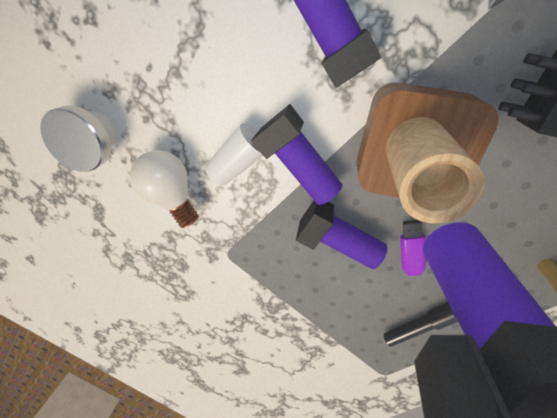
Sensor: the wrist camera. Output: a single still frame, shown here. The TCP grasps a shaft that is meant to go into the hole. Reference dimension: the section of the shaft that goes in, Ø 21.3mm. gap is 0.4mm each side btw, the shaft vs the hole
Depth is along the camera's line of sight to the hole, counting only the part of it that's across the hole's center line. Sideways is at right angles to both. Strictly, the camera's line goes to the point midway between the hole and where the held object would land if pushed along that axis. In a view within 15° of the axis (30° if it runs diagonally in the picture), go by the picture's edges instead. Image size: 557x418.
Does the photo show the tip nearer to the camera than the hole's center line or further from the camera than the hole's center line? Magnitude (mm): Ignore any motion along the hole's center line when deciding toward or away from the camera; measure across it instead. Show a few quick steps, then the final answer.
Tip at [451, 244], hole at [440, 190]
Gap along the axis ≈ 19.1 mm
Pushed straight in, it lands at [439, 218]
Its miss has a component of 25.0 px further from the camera
Scale that way ≈ 2.02 px/mm
Offset = 25.0 / 2.02 = 12.4 mm
Final answer: 12.4 mm further
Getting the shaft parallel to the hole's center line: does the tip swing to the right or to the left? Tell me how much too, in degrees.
5° right
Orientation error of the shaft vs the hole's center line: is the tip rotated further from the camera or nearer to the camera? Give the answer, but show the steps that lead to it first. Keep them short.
If it were straight, the shaft would be seen about 40° from end-on
It's seen about 46° from end-on
Its back end leans 46 - 40 = 6° further from the camera, so its tip points nearer to the camera
Final answer: nearer
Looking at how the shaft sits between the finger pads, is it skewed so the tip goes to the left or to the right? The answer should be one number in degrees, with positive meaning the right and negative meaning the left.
2
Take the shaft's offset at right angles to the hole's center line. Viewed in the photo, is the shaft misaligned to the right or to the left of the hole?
Left
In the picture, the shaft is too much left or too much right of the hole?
Too much left
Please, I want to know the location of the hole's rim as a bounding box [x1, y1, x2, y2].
[412, 165, 470, 213]
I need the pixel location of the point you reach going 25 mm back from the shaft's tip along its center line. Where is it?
[484, 295]
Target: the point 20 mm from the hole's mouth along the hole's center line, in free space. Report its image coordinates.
[454, 216]
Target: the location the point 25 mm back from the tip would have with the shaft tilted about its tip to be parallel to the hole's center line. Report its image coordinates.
[474, 292]
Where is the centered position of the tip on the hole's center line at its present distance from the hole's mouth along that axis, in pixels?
[454, 214]
